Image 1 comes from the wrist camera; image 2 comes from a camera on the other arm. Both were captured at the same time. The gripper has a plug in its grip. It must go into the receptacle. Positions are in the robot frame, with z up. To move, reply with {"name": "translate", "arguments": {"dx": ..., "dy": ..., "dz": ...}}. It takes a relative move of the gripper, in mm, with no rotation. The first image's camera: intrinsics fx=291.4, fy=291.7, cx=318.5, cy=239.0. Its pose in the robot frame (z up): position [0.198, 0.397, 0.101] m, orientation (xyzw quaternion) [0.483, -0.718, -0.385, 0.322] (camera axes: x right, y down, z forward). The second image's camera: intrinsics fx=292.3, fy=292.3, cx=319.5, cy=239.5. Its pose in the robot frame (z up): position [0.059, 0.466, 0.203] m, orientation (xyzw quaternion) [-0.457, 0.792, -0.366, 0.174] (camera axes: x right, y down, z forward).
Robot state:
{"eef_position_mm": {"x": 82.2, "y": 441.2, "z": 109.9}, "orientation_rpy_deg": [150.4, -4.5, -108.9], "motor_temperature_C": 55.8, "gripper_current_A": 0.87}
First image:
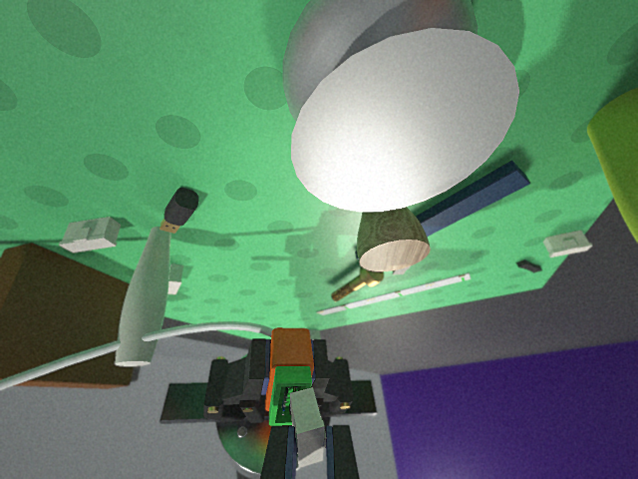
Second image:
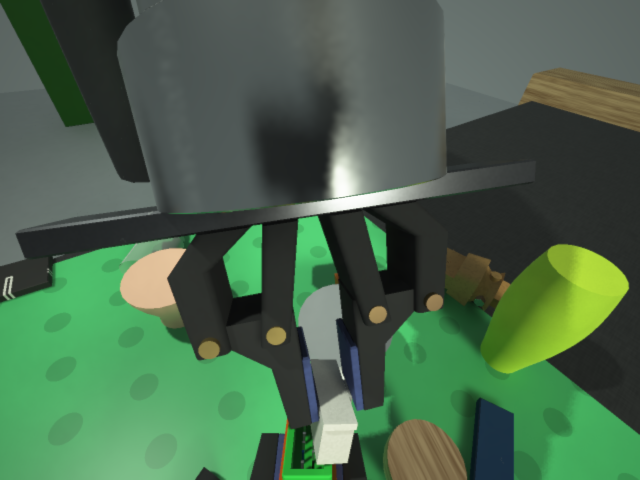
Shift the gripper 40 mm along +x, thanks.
{"name": "translate", "arguments": {"dx": 40.0, "dy": 0.0, "dz": 0.0}}

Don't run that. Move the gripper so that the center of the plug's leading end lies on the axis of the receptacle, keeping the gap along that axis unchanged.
{"name": "translate", "arguments": {"dx": 2.3, "dy": 4.1, "dz": -0.2}}
